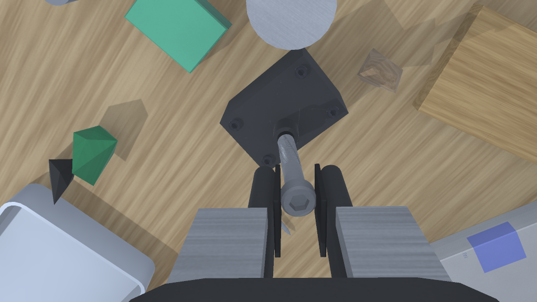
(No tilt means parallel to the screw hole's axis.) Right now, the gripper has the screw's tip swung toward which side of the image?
Left
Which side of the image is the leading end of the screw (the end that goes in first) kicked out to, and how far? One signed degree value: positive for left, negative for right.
5°
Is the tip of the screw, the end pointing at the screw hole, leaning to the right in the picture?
No
